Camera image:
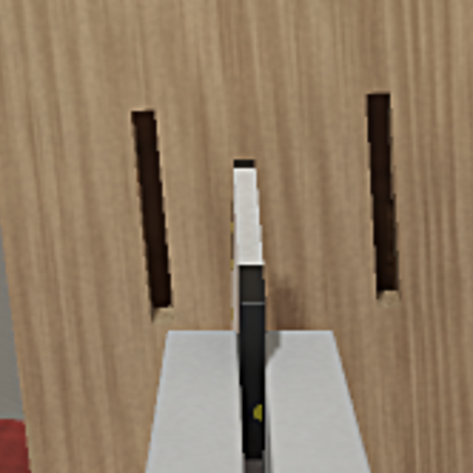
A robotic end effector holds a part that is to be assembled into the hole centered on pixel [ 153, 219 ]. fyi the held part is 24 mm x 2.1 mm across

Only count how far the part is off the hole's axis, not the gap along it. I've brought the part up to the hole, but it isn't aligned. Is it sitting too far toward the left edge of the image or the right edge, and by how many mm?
The right edge, 9 mm
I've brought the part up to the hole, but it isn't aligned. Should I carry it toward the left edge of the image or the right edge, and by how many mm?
The left edge, 9 mm
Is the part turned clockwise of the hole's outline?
Yes.
